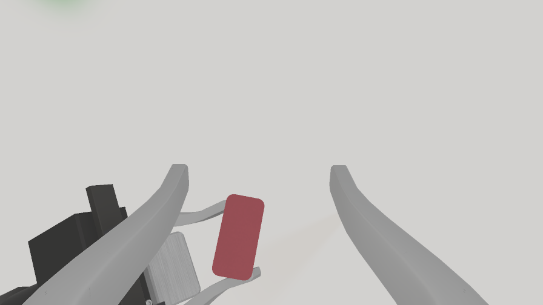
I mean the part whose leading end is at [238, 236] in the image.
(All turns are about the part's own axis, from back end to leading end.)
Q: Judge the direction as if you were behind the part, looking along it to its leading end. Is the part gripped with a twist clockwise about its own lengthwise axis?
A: No
